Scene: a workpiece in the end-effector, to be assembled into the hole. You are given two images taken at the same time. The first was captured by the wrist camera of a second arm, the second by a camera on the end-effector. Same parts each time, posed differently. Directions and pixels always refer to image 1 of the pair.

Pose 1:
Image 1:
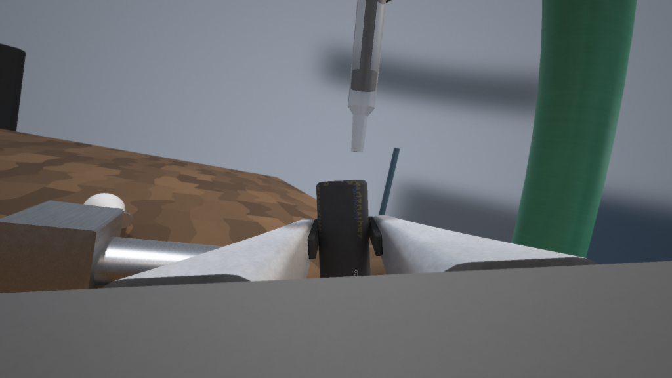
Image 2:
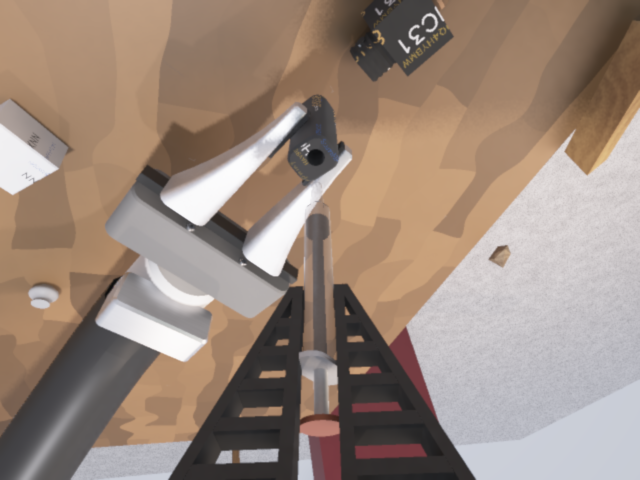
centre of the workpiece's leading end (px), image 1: (356, 151)
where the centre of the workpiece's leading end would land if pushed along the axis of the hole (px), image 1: (357, 180)
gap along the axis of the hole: 10.7 mm

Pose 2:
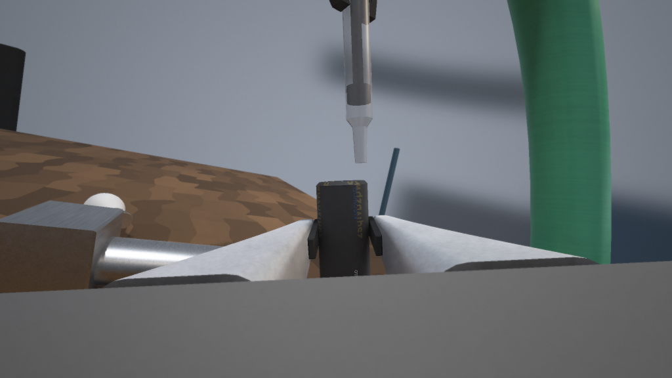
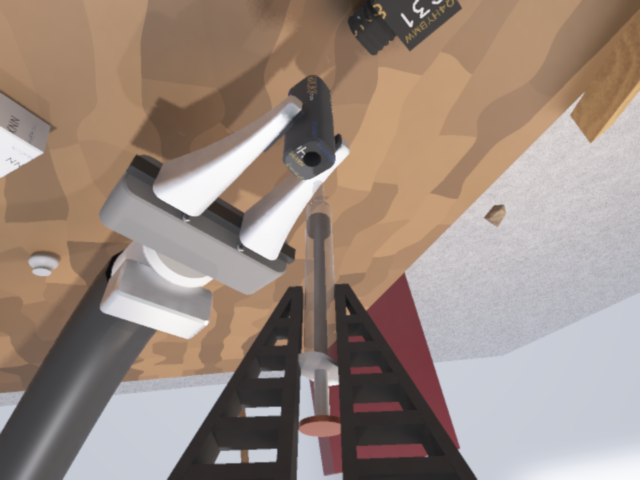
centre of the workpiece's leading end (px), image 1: (361, 162)
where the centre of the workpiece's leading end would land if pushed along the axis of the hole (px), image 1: (361, 180)
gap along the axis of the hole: 6.6 mm

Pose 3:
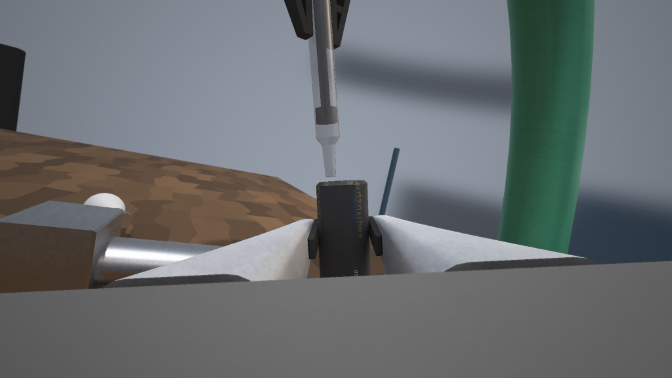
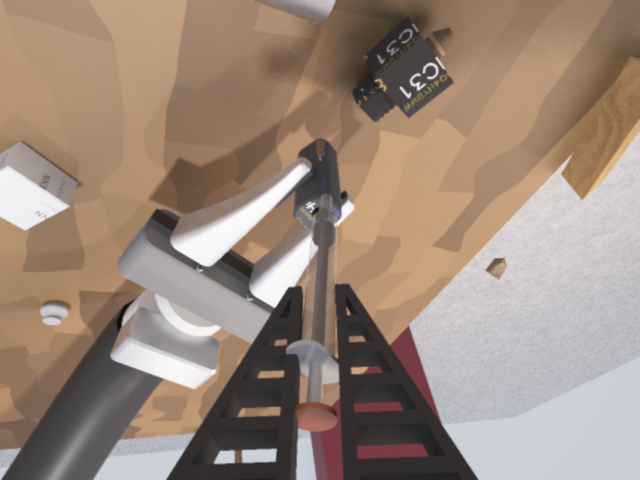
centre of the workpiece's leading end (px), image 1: (330, 176)
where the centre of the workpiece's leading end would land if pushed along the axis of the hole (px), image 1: (331, 181)
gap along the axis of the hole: 1.8 mm

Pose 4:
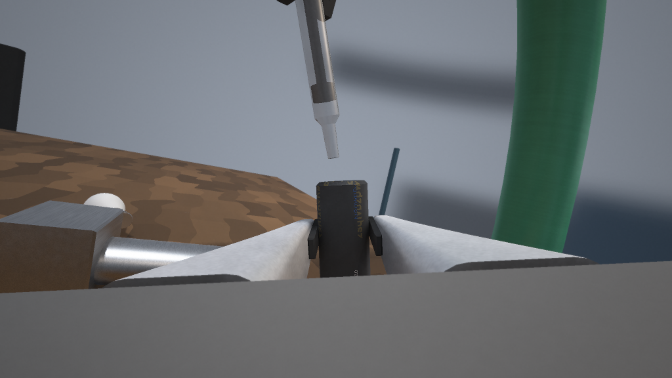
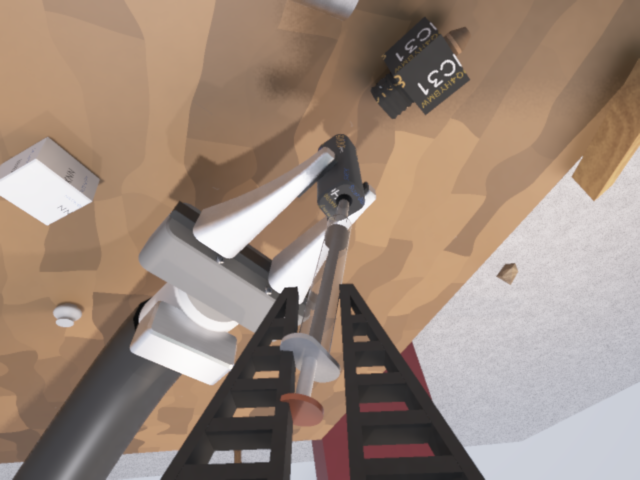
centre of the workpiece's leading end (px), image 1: (333, 158)
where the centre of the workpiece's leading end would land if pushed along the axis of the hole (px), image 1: (334, 181)
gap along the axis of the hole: 9.1 mm
